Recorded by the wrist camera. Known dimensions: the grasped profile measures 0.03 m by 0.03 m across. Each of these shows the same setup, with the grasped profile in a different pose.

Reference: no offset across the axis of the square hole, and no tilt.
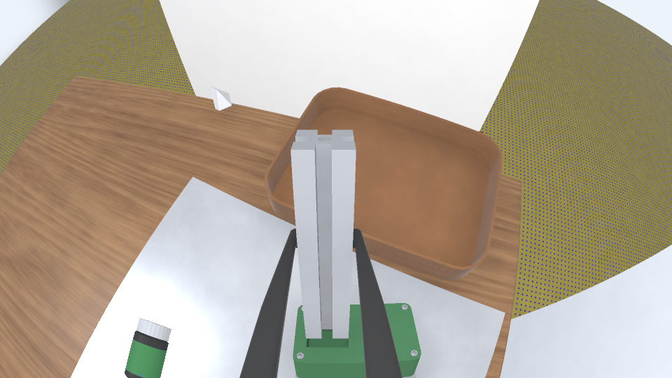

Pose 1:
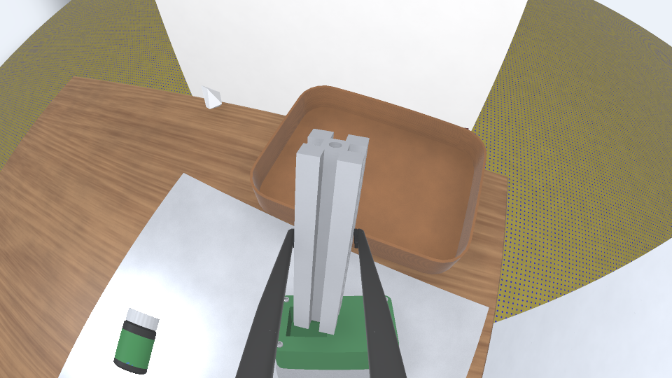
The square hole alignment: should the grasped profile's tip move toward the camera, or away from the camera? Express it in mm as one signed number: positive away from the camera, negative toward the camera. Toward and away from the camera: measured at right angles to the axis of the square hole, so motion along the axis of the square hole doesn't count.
1

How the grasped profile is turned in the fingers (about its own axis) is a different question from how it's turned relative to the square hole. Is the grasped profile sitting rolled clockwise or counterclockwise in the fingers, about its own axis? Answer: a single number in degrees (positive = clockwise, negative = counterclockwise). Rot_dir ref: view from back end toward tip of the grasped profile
12

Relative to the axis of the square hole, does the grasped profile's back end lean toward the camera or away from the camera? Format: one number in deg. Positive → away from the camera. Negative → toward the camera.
-6

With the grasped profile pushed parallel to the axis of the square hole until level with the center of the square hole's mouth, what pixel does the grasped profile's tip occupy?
(318, 322)

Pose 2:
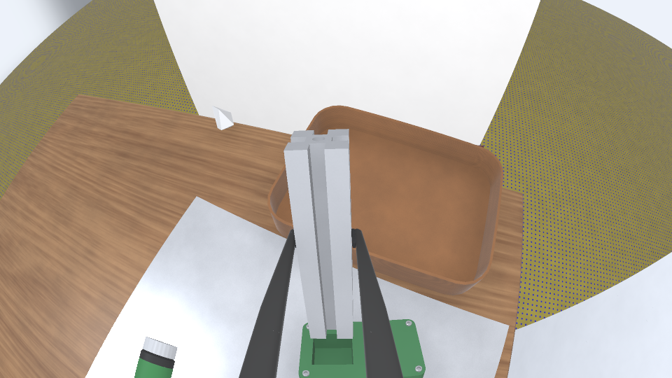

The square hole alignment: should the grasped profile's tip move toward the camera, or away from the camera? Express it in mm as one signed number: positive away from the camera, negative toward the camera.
-7

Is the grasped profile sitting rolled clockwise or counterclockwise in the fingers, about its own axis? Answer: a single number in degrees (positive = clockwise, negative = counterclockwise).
3

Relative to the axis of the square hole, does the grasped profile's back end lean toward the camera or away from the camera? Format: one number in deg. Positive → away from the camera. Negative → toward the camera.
-2

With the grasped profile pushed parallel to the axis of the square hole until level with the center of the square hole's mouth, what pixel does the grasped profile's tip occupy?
(333, 341)

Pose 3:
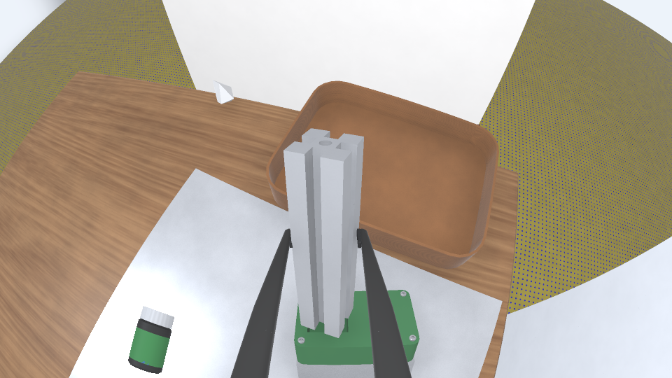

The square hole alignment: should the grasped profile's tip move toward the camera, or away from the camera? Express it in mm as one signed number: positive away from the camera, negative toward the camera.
6

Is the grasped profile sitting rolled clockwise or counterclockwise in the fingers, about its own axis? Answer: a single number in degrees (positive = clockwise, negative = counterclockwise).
22

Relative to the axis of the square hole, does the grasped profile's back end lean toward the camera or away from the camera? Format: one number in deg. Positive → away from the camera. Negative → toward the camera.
-4

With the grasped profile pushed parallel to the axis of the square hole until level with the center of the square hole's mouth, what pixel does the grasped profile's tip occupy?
(327, 322)

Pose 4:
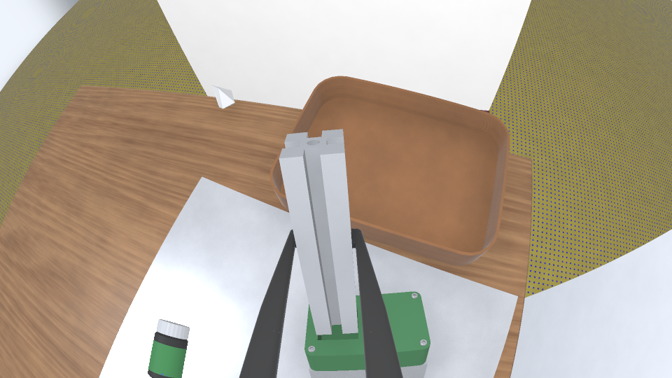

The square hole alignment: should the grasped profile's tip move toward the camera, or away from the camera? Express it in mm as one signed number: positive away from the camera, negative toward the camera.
2

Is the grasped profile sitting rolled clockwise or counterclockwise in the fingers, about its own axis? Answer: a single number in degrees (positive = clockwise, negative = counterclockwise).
0

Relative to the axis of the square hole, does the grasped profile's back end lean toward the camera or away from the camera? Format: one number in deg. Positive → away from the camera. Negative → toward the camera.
0

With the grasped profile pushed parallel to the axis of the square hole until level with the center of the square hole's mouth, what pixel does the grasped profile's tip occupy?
(338, 326)

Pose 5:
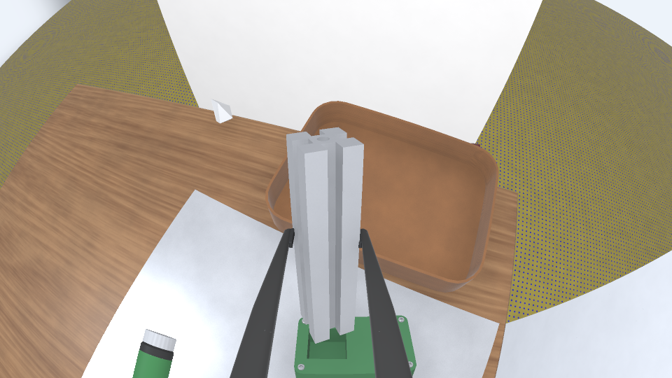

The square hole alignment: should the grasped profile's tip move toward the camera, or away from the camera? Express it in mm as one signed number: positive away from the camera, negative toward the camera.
0

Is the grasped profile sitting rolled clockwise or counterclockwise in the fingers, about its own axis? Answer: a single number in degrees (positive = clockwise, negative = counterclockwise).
-24

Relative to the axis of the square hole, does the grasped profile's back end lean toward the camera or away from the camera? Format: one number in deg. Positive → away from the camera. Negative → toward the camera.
0

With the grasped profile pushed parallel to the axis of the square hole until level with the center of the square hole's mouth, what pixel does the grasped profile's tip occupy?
(327, 343)

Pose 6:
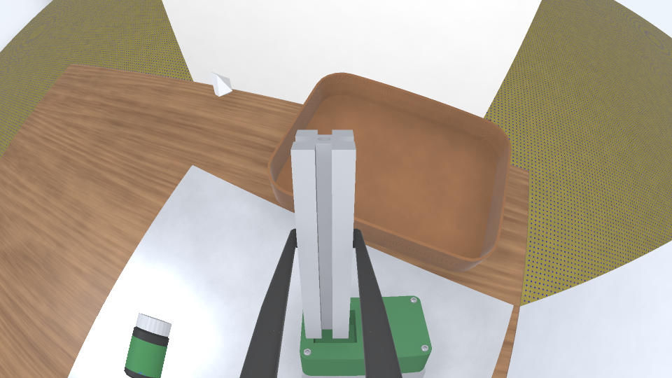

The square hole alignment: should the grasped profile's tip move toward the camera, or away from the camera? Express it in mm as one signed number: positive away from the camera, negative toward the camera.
-3

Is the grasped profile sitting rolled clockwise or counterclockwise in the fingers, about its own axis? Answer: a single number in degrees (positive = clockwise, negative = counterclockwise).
0

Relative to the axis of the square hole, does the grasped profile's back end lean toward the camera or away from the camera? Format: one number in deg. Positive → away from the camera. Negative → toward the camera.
2

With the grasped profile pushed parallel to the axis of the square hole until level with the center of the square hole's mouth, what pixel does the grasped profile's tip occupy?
(327, 323)

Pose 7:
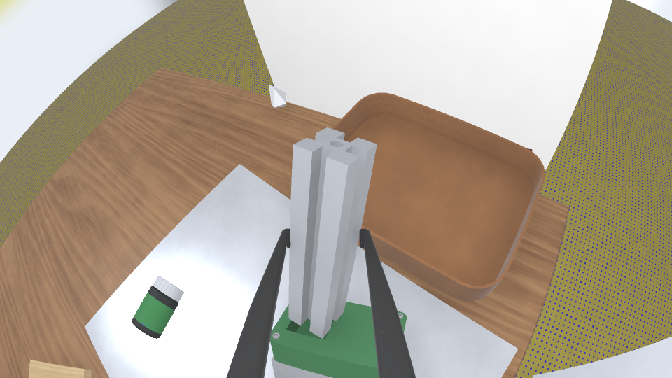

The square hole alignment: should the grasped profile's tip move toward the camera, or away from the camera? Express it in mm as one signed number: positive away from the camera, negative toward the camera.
-2

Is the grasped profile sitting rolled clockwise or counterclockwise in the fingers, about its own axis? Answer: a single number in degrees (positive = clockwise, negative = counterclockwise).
32

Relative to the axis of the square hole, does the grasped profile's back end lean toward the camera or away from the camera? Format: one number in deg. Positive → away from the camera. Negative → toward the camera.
-9

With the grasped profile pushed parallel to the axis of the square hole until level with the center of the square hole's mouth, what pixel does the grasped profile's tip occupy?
(316, 318)
